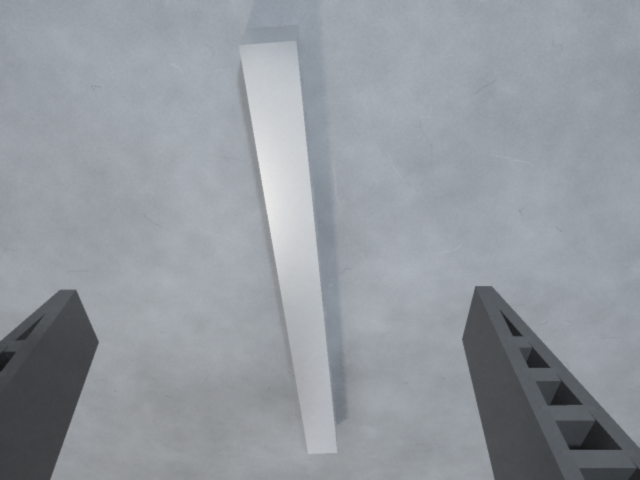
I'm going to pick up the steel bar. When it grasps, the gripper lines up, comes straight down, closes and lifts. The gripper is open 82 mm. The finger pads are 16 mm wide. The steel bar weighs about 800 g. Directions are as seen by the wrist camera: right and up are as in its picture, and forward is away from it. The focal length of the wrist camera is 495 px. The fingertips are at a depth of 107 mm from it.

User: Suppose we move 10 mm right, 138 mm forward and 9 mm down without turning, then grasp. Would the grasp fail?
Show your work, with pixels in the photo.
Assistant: Open fingertips: (239, 292) and (405, 291)
Their height above the table: 15 mm
Way in: clear.
The fingers overlap it by 5 mm from their tips.
Width at the pads: 19 mm
Once gripped, the pads press on it head-on.
Weight: about 800 g
Center of mass: (304, 301), 12 mm horizontally from the middle of where it's gripped
The pads can hold that.
Answer: No.

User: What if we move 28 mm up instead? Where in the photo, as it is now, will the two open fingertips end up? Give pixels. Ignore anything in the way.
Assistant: (89, 185) and (467, 182)

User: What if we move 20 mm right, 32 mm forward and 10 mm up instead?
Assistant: (214, 262) and (507, 259)
